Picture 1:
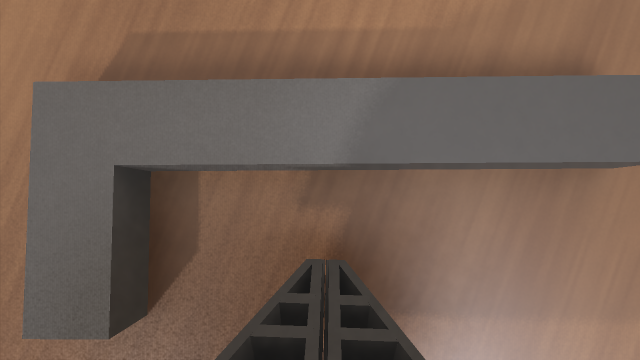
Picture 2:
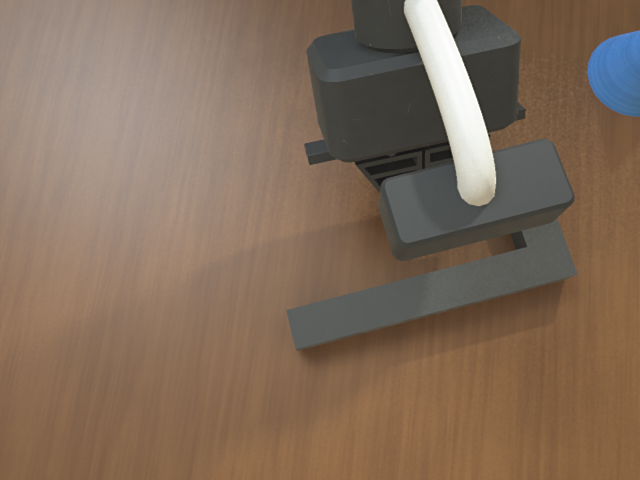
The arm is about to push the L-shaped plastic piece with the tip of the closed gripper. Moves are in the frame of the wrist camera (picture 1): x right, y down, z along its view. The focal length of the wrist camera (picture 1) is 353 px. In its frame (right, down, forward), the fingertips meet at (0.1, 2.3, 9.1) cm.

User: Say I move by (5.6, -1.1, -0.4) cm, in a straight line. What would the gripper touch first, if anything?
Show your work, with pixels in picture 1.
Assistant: Path of the gripper's tip: (325, 271) to (553, 230)
Height above the table: 1.3 cm to 1.6 cm
Nothing is in the way.
Answer: Nothing
